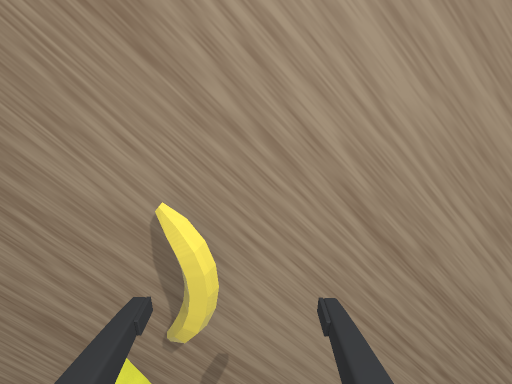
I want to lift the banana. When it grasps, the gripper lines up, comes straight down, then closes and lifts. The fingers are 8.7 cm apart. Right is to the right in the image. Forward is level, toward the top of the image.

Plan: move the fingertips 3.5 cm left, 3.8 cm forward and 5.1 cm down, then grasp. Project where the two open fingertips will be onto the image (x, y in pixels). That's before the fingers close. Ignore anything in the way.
(120, 199) and (252, 200)

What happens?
The fingers miss it, and close on air.
